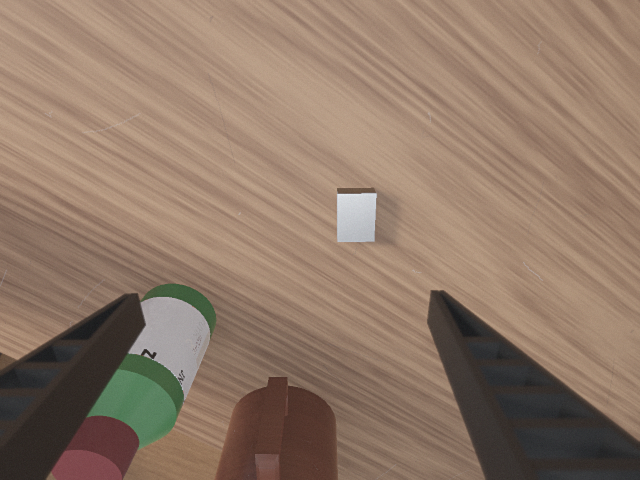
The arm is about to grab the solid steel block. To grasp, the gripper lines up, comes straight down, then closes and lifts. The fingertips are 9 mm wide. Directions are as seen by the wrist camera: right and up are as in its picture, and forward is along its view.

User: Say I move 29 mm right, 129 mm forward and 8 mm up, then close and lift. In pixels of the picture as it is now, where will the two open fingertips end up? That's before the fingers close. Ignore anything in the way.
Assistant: (297, 254) and (413, 252)

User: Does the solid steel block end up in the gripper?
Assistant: No.

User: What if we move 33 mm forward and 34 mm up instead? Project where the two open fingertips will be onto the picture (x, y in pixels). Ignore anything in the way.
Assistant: (190, 182) and (398, 179)

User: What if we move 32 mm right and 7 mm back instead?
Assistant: (275, 315) and (590, 312)
